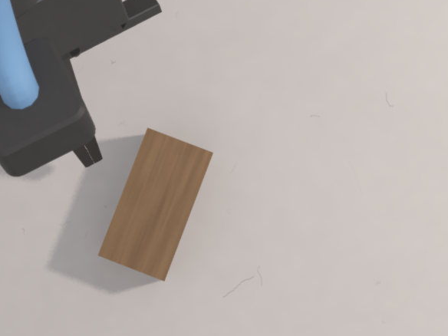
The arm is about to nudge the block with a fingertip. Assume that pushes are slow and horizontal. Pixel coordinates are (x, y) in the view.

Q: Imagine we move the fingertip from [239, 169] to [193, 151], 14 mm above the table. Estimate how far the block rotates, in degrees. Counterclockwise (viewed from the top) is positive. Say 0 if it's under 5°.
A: 21

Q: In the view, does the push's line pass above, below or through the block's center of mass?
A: Above it

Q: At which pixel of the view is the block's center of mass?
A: [155, 205]

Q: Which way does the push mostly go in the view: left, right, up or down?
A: left
